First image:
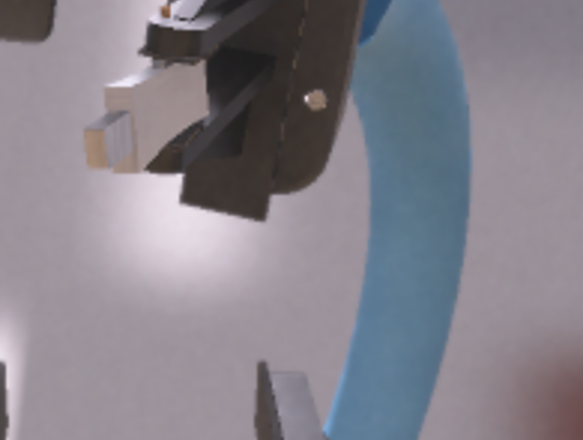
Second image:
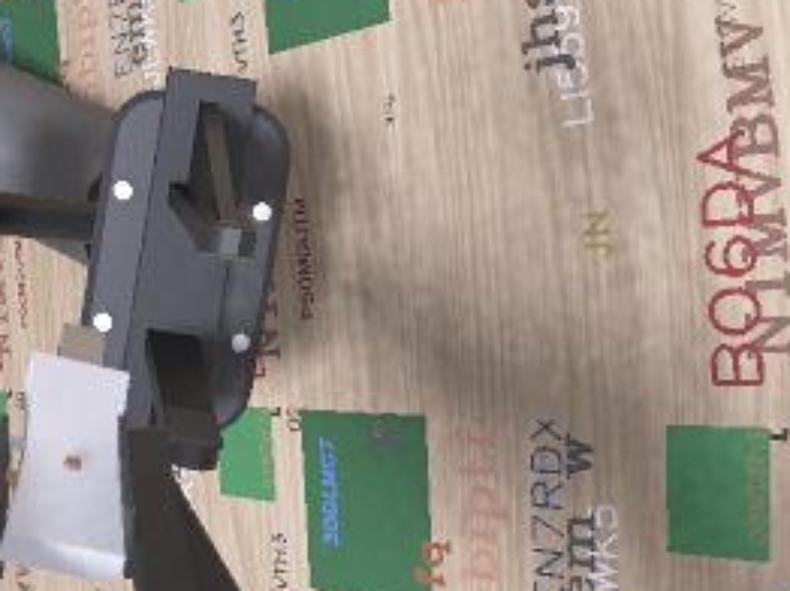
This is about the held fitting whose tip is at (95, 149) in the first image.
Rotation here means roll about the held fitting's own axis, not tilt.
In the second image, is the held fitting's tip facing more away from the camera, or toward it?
Away

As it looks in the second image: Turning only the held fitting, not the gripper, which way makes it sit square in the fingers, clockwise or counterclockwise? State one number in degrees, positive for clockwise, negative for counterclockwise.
-13.6
